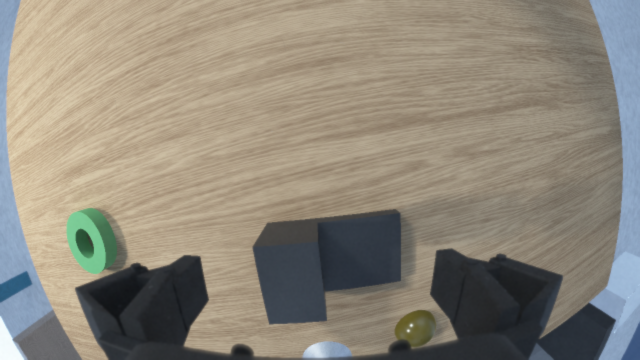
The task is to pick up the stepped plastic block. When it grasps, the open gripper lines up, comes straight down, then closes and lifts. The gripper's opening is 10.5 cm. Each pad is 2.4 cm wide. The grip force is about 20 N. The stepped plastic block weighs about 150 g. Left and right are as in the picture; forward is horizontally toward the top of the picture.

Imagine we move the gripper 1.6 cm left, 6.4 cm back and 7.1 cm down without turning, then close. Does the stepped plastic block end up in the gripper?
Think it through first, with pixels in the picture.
Open fingertips: (232, 306) and (365, 306)
Their height above the table: 2.5 cm
Way in: clear.
The fingers overlap it by 2.7 cm from their tips.
Width at the pads: 3.9 cm
Once gripped, the pads press on it head-on.
Weight: about 150 g
Center of mass: (314, 264), 3.2 cm horizontally from the middle of where it's gripped
The pads can hold that.
Answer: Yes.
